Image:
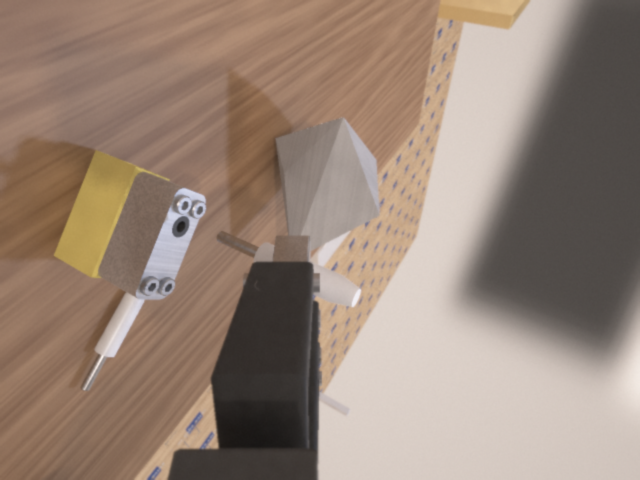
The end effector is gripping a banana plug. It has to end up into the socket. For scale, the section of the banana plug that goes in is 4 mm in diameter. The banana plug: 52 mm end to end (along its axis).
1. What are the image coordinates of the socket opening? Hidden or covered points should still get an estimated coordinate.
(181, 226)
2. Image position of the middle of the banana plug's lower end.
(219, 235)
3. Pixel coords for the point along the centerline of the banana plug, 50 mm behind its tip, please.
(349, 294)
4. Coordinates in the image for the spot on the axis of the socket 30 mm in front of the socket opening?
(248, 258)
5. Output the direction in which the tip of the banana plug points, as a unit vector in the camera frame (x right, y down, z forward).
[-0.87, -0.36, 0.34]
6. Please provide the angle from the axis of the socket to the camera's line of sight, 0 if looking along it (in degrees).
51°
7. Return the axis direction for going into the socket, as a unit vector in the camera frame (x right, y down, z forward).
[-0.87, -0.36, 0.35]
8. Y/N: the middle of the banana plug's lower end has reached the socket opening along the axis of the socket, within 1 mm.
No
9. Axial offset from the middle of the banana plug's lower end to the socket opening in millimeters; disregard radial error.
16 mm
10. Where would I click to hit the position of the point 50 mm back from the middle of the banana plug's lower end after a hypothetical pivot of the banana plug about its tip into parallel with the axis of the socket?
(348, 295)
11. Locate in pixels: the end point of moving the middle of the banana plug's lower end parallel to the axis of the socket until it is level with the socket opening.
(183, 219)
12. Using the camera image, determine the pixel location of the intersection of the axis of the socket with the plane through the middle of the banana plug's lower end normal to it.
(216, 243)
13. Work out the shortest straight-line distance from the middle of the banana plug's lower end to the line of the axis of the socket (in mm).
3 mm
